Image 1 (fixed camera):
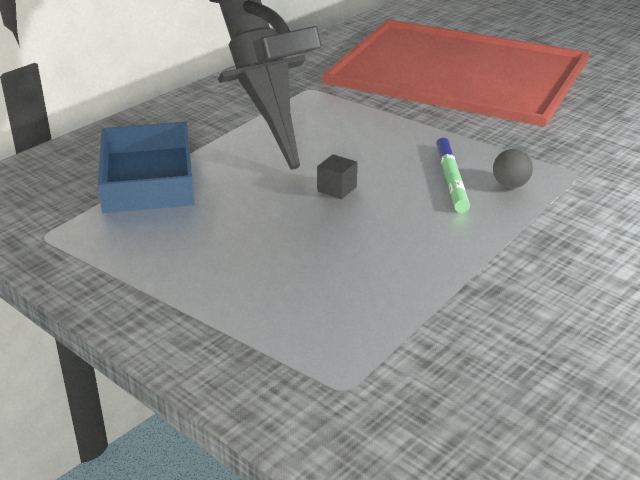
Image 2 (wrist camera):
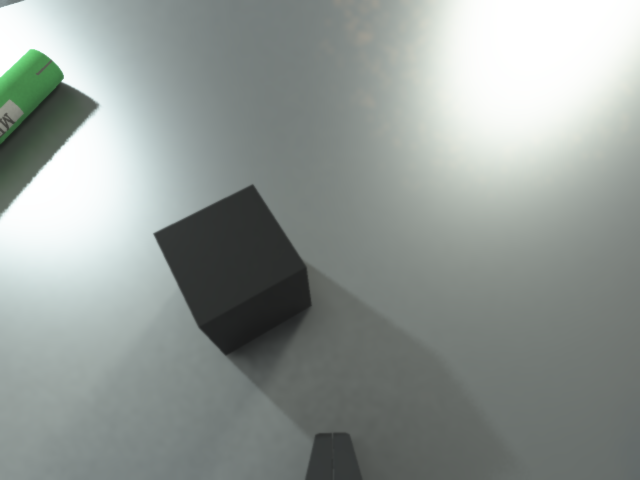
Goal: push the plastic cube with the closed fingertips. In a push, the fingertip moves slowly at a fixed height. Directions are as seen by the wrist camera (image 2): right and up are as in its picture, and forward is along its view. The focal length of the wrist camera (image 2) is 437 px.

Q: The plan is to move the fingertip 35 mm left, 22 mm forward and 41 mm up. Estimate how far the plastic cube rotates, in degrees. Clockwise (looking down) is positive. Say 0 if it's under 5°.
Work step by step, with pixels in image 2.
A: The push goes from (332, 444) to (221, 284).
In image 2, it goes mostly up.
The center of mass is at (238, 272). Projected to the push's height, it's at (242, 280).
The push's line passes left of the center of mass.
Pushing up, left of the center of mass, turns it clockwise.
Answer: 36
